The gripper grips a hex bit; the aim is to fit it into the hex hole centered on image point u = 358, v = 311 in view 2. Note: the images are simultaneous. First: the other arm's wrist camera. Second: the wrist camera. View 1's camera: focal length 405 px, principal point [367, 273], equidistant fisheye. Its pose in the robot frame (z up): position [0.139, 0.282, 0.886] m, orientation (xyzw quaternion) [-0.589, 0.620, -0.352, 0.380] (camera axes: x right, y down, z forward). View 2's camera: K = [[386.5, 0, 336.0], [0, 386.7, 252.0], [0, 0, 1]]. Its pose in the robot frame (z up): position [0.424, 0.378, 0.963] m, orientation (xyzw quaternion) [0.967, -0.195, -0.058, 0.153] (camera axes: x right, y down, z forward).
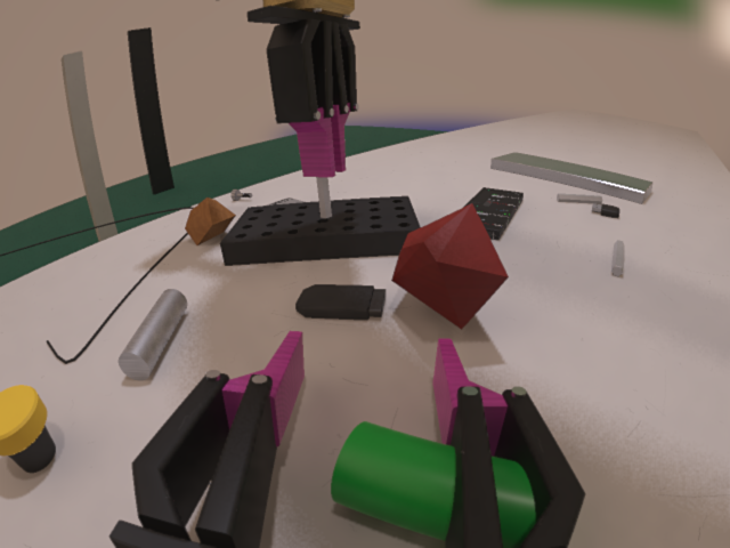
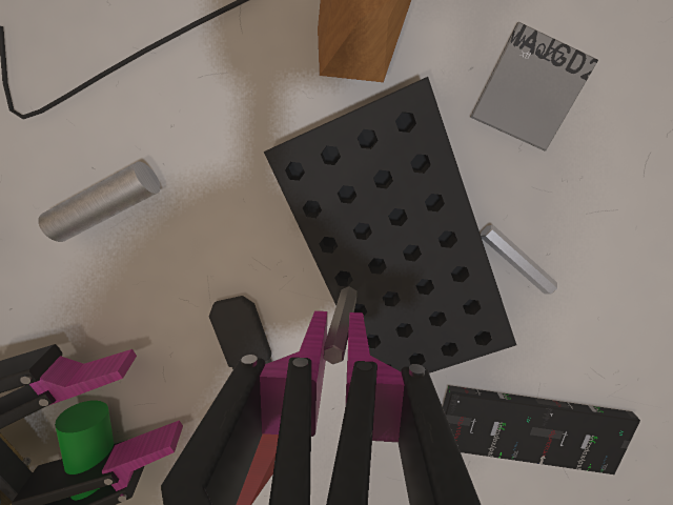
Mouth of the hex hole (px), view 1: [348, 228]
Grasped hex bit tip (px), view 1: [326, 216]
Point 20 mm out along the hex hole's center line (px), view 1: [346, 199]
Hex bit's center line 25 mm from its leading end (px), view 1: [322, 181]
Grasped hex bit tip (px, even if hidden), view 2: [349, 293]
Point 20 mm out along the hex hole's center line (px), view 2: [358, 331]
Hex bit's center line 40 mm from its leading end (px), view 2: [336, 343]
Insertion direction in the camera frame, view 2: [0.05, -0.32, 0.95]
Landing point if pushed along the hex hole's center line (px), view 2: [349, 286]
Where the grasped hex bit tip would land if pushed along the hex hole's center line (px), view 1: [327, 228]
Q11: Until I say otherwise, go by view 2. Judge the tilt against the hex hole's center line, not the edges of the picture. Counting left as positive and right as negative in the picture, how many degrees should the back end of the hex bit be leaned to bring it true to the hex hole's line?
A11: -6°
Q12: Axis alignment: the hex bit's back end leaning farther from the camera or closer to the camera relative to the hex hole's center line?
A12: Farther
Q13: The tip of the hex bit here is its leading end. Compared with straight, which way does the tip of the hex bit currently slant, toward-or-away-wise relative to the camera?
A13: Toward the camera
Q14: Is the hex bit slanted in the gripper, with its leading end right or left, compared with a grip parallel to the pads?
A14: Right
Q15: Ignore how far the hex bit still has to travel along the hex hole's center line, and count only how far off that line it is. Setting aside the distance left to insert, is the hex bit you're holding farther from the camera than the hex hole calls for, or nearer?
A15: Nearer
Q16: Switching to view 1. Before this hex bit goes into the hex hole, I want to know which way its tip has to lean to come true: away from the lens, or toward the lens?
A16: Toward the lens
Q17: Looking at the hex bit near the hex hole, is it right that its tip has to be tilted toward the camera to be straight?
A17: Yes
